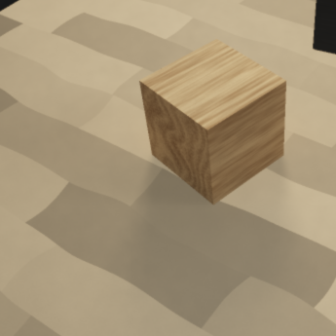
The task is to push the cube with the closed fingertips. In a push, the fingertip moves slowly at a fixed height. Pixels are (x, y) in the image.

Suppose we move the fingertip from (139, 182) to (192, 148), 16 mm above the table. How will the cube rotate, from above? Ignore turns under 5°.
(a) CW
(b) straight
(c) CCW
b
